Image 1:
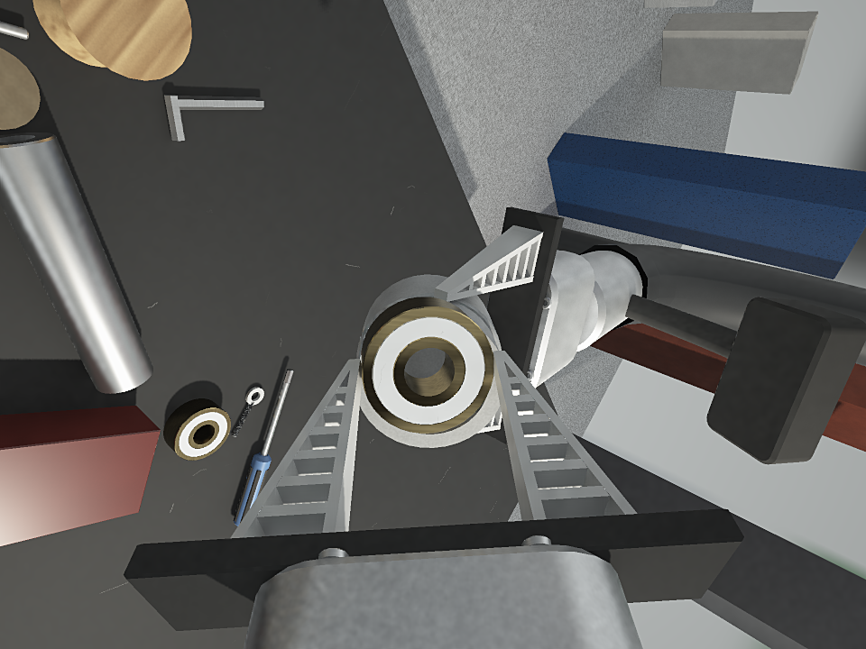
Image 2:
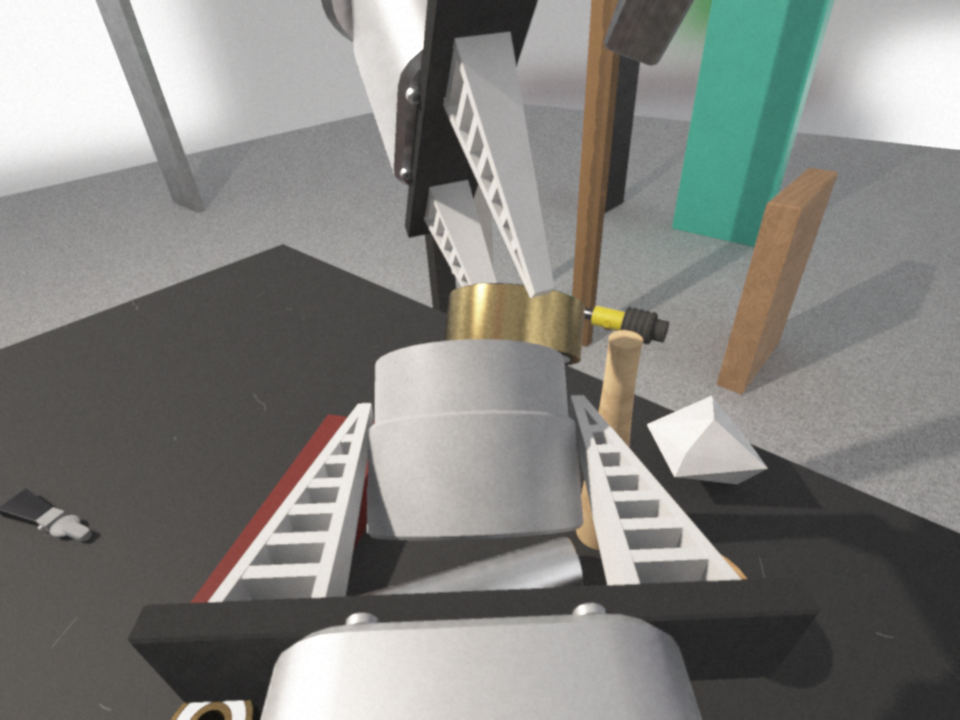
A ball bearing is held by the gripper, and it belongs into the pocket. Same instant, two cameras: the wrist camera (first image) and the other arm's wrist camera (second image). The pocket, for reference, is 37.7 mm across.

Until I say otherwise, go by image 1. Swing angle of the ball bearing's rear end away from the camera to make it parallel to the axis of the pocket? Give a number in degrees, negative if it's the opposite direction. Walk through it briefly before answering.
If it were straight, the ball bearing would be seen about 25° from end-on
It's seen about 19° from end-on
Its rear end leans 25 - 19 = 6° towards the camera, so its leading end points away from the camera
Answer: 6

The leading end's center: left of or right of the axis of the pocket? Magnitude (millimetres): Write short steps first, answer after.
Leading end at (422, 356), pocket at (430, 384)
Gap along the axis ≈ 3.5 mm
Pushed straight in, it lands at (422, 351)
Its miss has a component of 7.2 px left
Scale that way ≈ 3.16 px/mm
Offset = 7.2 / 3.16 = 2.3 mm
Answer: Left, 2.3 mm

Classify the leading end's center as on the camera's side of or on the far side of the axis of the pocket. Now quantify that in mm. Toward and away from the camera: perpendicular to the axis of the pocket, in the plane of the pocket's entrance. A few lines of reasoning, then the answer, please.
Image 1: leading end at (422, 356), pocket at (430, 384)
Image 2: leading end at (511, 355), pocket at (470, 365)
Let g be the gap along the axis, d the offset away from image 1's camera, and s the offset to the right in image 1
s ≈ -2.3 mm
In image 1 it looks -8.7 mm out along the axis: 0.48 g + 0.88 d + 0.01 s = -8.7
In image 2 it looks 2.5 mm out along the axis: 0.97 g + 0.04 d + 0.23 s = 2.5
Solving: g = 3.6 mm, d = -11.8 mm
Answer: Camera's side, 11.8 mm

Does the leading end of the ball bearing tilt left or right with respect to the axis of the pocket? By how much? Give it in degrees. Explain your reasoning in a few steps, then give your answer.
Leading end at (422, 356)
10 mm back along its center line: (427, 366)
If it were straight, that would be at (422, 371)
The difference has a component of 4.7 px right
At about 3.51 px/mm, that's 4.7 / 3.51 = 1.3 mm
Its rear end leans asin(1.3 / 10) = 7° that way, so its leading end points left
Answer: Left, 7 deg
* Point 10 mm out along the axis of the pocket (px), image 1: (431, 400)
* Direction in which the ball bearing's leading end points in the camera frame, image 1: [-0.16, -0.23, 0.96]
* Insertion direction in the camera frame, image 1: [-0.03, -0.36, 0.93]
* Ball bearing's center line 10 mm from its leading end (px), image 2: (514, 319)
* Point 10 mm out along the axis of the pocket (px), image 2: (468, 329)
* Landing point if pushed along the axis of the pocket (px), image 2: (511, 367)
